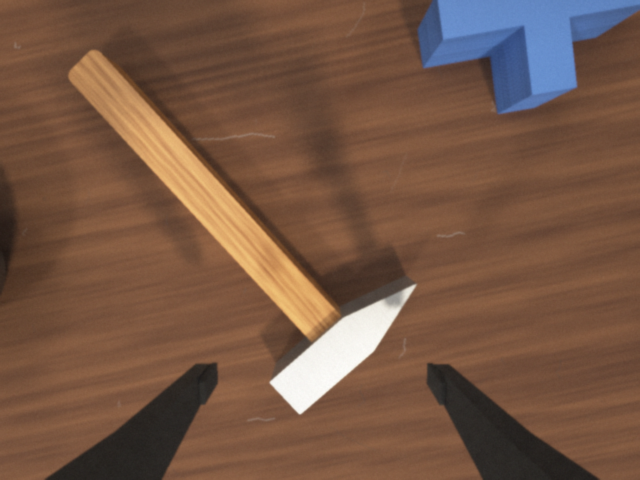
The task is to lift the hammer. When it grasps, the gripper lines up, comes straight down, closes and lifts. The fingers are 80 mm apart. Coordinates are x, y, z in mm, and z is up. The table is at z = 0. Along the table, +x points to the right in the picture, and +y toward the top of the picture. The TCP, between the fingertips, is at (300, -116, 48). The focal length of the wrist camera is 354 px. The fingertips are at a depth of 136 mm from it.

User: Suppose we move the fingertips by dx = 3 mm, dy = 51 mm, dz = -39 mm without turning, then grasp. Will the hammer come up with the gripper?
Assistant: No.

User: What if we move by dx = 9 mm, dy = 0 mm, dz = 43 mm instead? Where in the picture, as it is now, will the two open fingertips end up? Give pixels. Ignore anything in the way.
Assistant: (205, 446) and (509, 447)

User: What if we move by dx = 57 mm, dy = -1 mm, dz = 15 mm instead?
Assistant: (372, 395) and (607, 396)
